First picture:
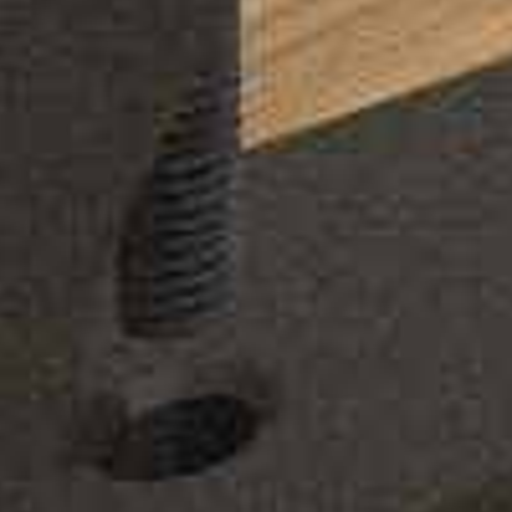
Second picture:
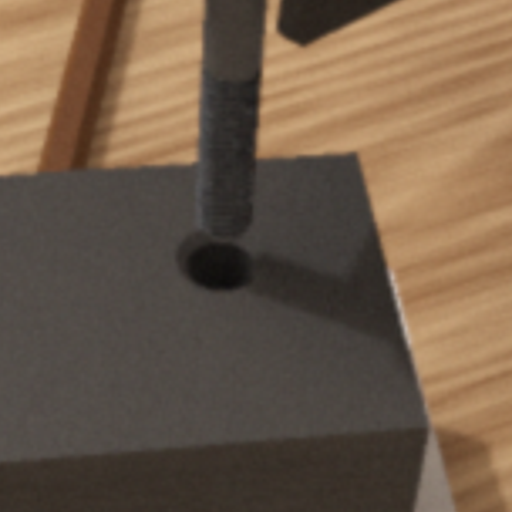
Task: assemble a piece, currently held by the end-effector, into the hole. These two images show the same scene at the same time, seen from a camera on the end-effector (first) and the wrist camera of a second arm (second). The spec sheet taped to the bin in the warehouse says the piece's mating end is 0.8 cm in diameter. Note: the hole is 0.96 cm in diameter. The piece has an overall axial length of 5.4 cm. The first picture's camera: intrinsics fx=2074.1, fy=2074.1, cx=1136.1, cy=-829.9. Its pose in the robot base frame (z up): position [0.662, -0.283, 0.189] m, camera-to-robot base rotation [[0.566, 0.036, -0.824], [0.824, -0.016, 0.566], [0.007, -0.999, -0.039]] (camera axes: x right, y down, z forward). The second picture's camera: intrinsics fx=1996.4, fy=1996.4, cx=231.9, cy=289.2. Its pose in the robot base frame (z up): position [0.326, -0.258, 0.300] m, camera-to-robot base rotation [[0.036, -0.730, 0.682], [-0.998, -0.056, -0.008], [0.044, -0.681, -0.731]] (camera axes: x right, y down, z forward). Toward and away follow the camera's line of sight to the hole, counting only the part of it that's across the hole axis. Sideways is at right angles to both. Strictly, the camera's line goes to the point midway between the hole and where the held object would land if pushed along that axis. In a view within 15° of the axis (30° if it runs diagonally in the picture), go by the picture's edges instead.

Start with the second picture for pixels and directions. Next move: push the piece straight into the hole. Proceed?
Yes. It's lined up and straight, so guide it straight in.
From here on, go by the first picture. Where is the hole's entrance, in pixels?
(181, 418)
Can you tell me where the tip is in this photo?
(180, 307)
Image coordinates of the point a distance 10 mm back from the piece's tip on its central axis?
(178, 157)
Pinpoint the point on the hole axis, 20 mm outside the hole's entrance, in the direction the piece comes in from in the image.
(178, 120)
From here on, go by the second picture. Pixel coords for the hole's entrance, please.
(220, 259)
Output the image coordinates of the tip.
(223, 221)
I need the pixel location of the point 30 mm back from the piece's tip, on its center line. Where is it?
(232, 50)
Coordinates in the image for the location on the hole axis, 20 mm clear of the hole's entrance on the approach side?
(227, 153)
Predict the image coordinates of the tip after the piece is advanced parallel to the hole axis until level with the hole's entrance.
(220, 259)
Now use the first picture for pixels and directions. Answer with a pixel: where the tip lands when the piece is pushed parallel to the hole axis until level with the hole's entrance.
(181, 418)
